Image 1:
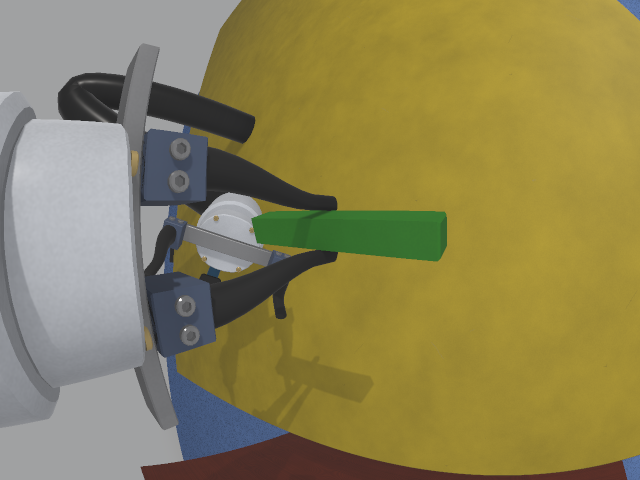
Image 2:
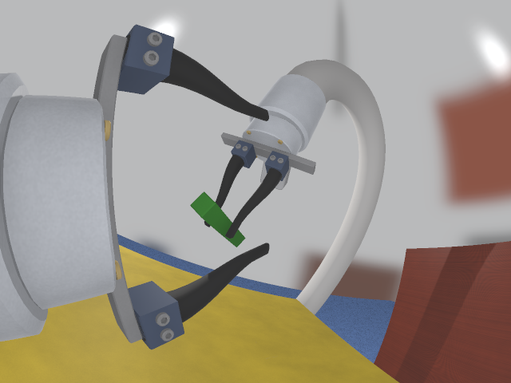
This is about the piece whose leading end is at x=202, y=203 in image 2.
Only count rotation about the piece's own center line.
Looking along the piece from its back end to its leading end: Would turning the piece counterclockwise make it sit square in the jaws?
no

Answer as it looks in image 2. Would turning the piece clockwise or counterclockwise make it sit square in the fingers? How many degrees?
counterclockwise, 15°

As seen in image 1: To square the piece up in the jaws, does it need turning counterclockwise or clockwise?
clockwise

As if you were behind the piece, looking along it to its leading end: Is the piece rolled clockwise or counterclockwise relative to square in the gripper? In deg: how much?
counterclockwise, 15°
